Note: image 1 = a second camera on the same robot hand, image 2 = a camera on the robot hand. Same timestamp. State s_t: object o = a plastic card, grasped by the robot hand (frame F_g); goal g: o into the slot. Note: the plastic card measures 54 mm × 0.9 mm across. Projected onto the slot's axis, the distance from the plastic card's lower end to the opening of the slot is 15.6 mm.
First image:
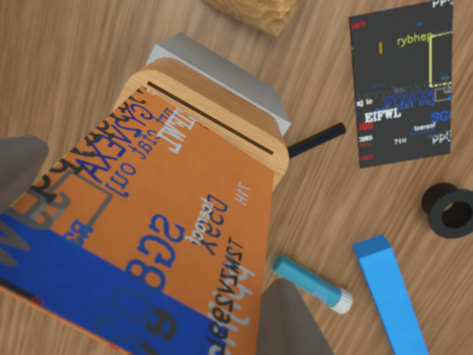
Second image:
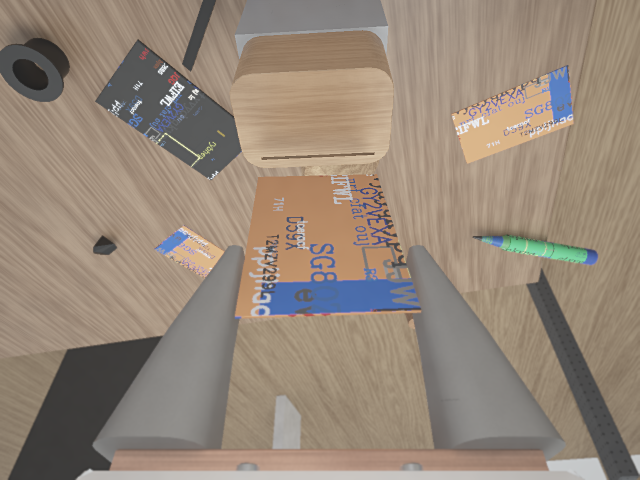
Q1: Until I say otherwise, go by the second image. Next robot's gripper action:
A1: Tilt the plastic card's rear end 2° to the left and 11° further from the camera, pivoting on its tip. Twist it 3° anticlockwise, as seen from its rear end. Then push it straight in.

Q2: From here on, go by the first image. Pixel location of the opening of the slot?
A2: (212, 119)

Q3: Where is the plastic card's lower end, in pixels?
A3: (209, 130)

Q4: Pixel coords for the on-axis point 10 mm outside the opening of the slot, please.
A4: (211, 126)

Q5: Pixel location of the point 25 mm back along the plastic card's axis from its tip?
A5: (193, 165)

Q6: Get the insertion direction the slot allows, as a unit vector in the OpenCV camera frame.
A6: [0.00, -0.38, 0.93]

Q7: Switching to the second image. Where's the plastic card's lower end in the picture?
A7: (317, 176)

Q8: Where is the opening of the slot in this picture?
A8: (317, 156)

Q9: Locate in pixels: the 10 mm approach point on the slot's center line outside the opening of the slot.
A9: (317, 168)

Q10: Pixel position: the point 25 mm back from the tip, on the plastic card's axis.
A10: (320, 204)

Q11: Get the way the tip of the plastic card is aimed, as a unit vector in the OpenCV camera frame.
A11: [-0.04, -0.59, 0.81]

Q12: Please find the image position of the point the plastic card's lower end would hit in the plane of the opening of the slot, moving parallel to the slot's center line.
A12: (317, 156)

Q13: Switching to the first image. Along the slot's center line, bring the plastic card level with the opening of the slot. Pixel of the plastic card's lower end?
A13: (212, 119)
